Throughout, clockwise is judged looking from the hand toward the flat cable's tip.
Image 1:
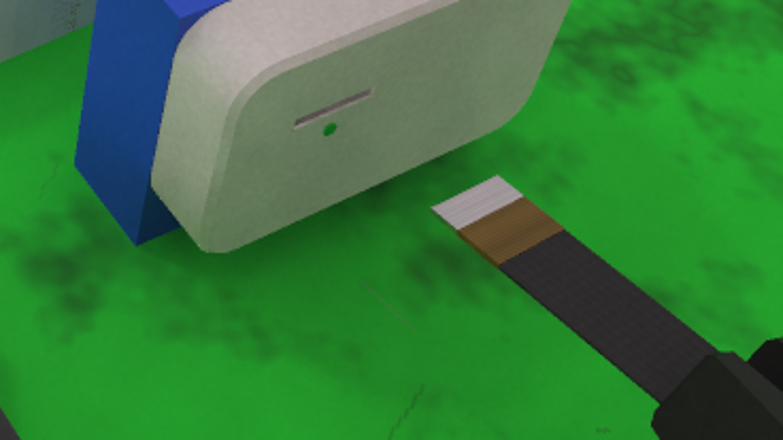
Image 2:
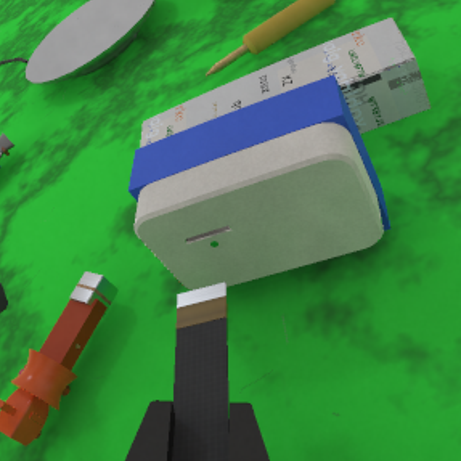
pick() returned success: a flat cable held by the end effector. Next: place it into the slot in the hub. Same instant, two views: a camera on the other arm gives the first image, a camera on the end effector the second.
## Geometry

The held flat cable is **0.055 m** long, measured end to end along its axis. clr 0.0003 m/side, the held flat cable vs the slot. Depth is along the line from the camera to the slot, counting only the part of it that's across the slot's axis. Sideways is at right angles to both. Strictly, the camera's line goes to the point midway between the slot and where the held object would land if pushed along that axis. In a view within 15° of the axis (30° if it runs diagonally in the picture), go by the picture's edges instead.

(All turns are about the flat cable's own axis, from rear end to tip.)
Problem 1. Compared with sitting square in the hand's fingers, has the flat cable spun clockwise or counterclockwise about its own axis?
counterclockwise
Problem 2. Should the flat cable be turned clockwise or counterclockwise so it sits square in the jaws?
clockwise
